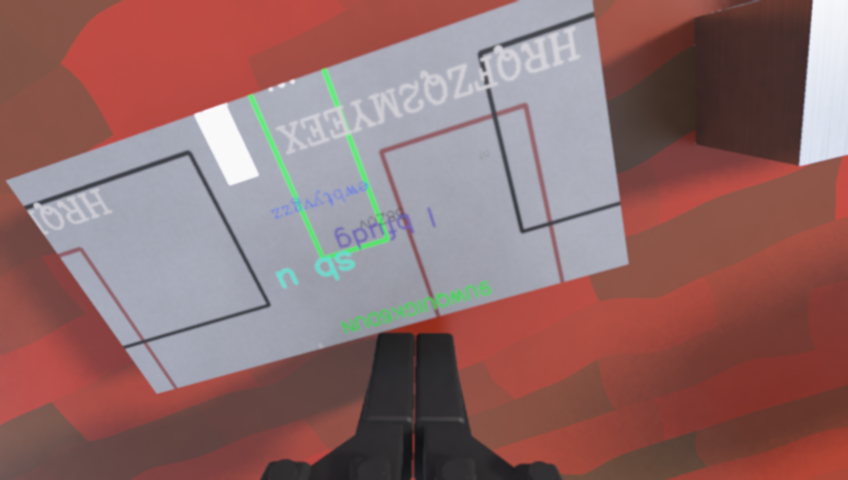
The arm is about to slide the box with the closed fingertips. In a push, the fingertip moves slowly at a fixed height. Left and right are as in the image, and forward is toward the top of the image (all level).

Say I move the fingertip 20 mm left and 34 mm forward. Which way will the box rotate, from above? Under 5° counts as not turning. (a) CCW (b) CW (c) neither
b

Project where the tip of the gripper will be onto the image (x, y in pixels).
(335, 248)

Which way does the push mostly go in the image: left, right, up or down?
up

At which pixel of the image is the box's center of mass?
(345, 202)
